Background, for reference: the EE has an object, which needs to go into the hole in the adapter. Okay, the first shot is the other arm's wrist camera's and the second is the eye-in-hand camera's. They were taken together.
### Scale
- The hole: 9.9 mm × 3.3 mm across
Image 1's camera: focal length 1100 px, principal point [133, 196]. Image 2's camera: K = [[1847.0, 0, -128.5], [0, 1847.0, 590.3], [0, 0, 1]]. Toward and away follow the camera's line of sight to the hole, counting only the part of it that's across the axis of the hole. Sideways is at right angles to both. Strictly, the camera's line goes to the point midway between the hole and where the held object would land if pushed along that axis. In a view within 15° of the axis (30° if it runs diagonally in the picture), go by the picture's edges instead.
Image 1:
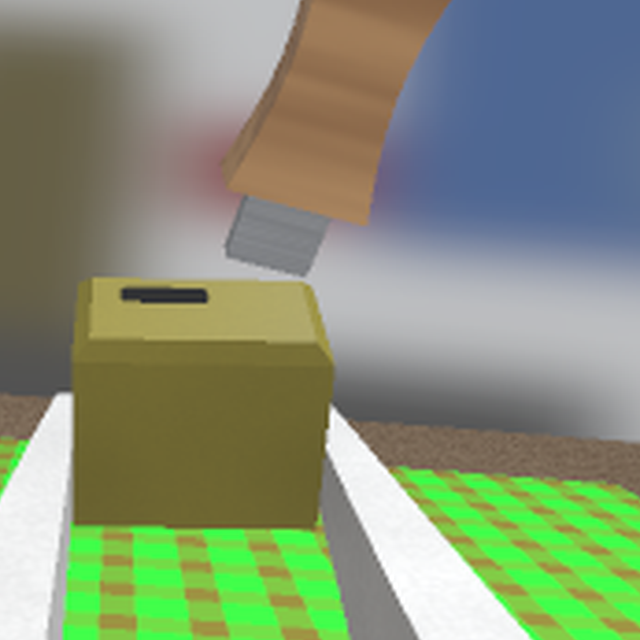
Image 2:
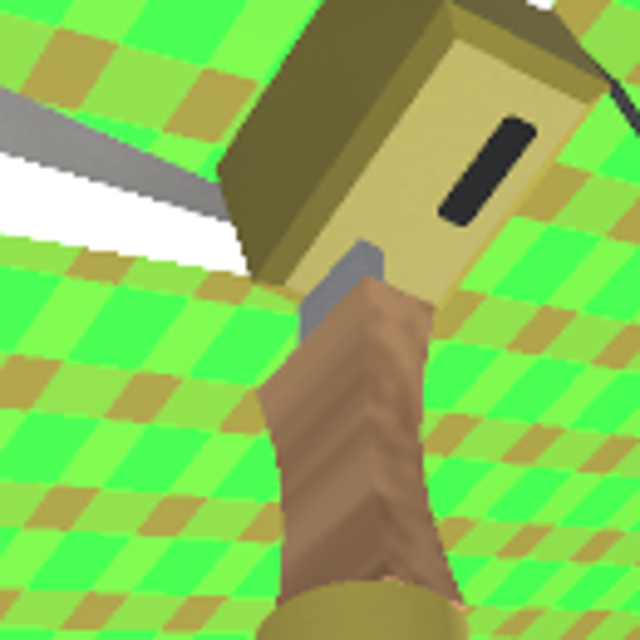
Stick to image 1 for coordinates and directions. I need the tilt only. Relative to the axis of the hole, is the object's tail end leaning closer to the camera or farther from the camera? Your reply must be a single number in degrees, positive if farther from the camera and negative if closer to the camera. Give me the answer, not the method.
2
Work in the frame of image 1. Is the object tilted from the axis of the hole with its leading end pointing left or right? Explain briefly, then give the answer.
Leading end at [264, 263]
20 mm back along its center line: [337, 81]
If it were straight, that would be at [280, 73]
The difference has a component of 58.3 px right
At about 10.96 px/mm, that's 58.3 / 10.96 = 5.3 mm
Its tail end leans asin(5.3 / 20) = 15° that way, so its leading end points left
Final answer: Left
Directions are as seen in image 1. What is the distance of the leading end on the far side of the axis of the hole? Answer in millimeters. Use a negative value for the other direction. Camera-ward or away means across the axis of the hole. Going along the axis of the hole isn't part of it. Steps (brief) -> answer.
Image 1: leading end at [264, 263], hole at [164, 295]
Image 2: leading end at [338, 277], hole at [486, 172]
Let g be the gap along the axis, d the offset away from image 1's camera, and s the offset to the right in image 1
s ≈ 10.4 mm
In image 1 it looks 3.6 mm out along the axis: 0.86 g + 0.52 d - 0.03 s = 3.6
In image 2 it looks 1.1 mm out along the axis: 0.52 g + 0.79 d + 0.32 s = 1.1
Solving: g = 10.4 mm, d = -9.7 mm
Final answer: -9.7
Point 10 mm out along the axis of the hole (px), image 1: [167, 215]
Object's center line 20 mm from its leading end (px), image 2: [349, 468]
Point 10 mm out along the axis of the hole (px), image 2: [520, 230]
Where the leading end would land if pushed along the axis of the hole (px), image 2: [314, 217]
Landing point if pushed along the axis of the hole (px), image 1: [257, 347]
